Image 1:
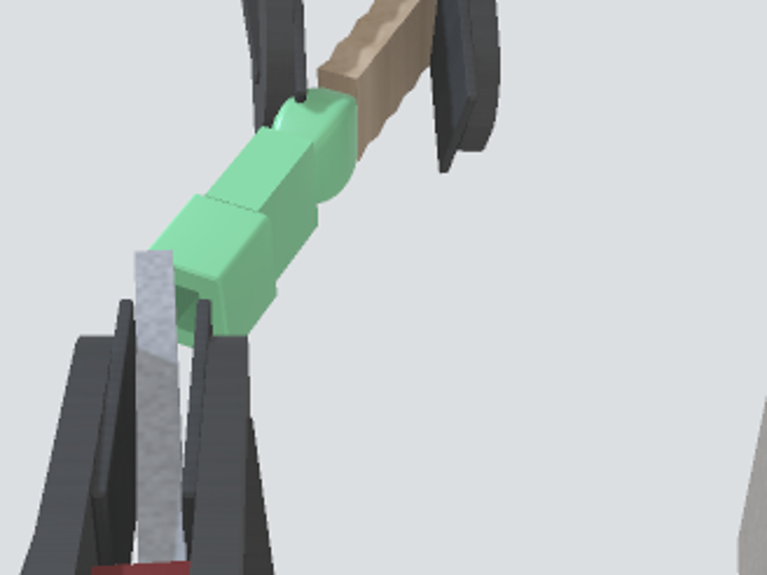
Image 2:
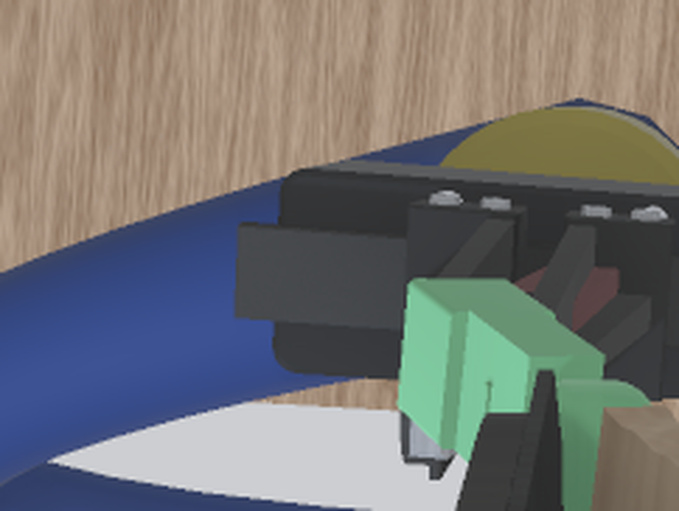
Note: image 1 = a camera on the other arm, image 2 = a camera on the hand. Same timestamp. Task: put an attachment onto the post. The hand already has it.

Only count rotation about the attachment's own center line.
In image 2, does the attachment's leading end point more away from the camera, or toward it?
away
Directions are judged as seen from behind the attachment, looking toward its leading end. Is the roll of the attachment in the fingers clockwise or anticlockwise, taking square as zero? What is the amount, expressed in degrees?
9.9° clockwise
